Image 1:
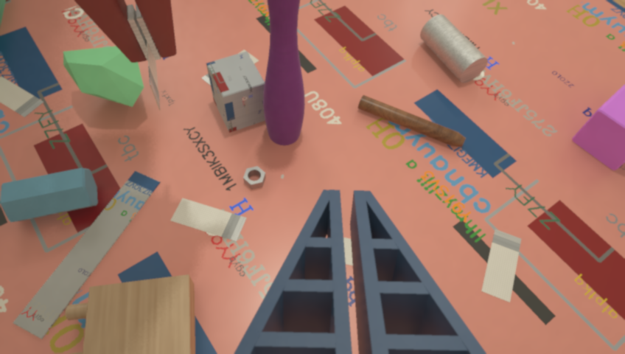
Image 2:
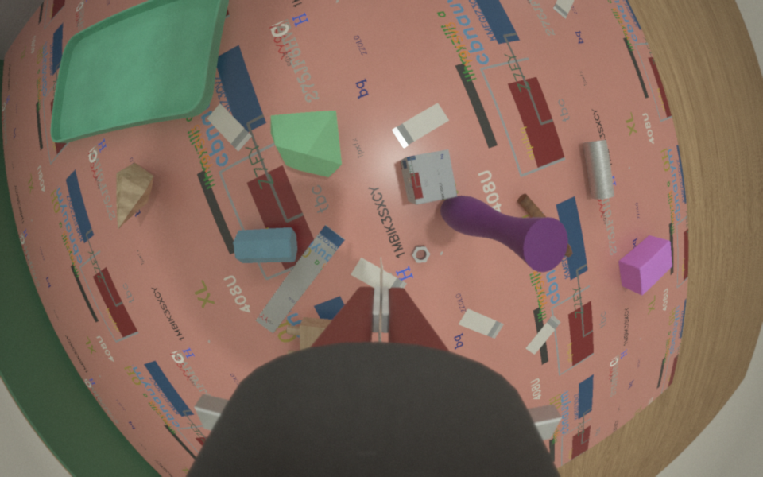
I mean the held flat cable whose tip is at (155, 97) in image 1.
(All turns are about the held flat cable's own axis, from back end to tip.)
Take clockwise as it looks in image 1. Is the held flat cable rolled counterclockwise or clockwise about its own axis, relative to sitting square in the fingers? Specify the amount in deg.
Clockwise, 4 degrees
